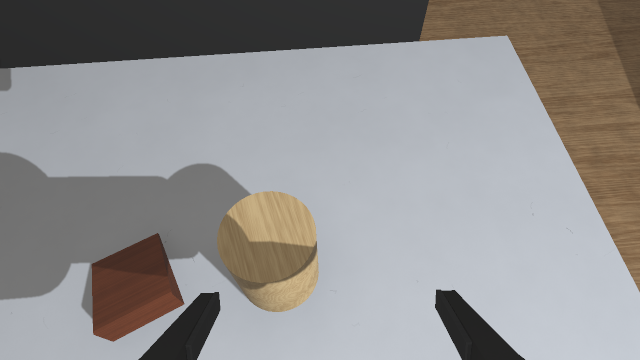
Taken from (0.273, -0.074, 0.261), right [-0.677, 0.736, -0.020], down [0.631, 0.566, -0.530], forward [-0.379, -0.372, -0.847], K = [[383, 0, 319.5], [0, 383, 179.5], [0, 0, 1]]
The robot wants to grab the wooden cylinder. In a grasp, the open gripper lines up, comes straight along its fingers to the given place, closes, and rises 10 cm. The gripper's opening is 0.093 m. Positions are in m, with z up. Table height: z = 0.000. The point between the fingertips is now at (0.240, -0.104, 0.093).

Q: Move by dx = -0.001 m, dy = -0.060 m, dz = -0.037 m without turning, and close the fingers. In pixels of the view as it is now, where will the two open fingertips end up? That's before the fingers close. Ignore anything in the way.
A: (170, 244) and (332, 242)

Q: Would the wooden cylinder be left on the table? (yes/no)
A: no

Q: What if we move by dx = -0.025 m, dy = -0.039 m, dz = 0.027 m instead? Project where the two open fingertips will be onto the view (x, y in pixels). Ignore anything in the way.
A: (192, 179) and (406, 176)

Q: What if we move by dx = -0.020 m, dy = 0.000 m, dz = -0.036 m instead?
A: (266, 289) and (440, 287)

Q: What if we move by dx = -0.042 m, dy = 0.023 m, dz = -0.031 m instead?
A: (325, 286) and (504, 283)

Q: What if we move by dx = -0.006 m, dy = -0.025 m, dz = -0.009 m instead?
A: (201, 261) and (393, 259)
